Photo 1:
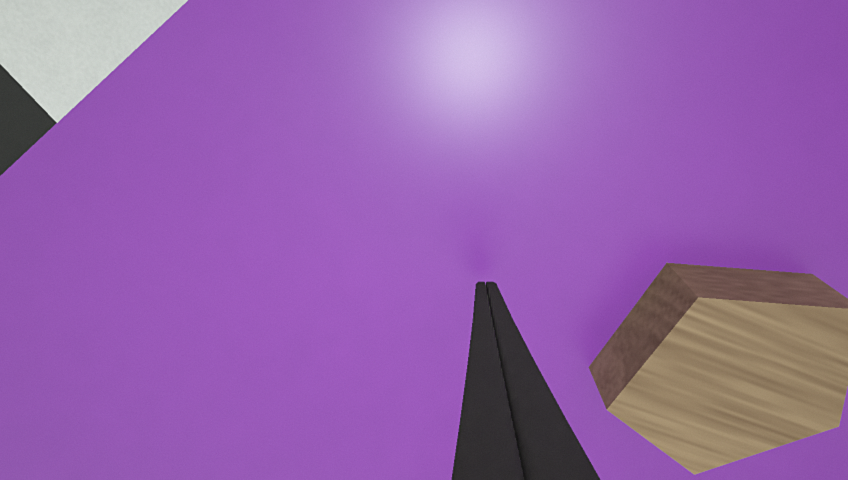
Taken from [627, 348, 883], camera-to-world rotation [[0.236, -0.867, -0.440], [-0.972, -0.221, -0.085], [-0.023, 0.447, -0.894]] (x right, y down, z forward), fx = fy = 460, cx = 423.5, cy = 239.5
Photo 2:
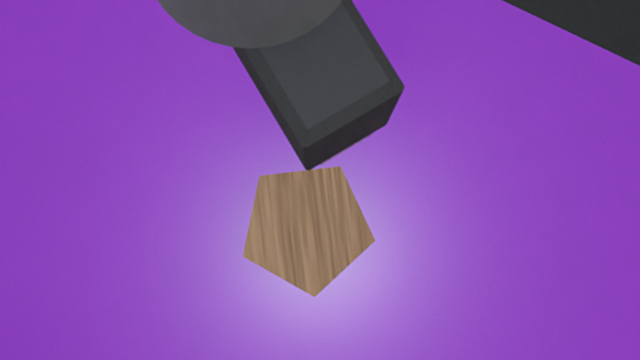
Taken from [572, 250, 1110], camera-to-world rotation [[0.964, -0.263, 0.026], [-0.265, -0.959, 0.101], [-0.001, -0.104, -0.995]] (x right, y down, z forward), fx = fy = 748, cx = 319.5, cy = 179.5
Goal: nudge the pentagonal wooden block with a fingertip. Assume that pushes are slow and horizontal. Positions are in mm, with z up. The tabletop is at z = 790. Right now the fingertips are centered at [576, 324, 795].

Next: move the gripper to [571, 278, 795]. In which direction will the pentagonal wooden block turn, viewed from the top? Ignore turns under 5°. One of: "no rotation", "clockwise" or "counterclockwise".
no rotation

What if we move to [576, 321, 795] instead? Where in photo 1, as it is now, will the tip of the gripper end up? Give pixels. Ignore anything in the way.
[495, 291]

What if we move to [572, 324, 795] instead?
[480, 303]

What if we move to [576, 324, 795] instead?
[485, 286]

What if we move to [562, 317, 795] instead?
[494, 339]
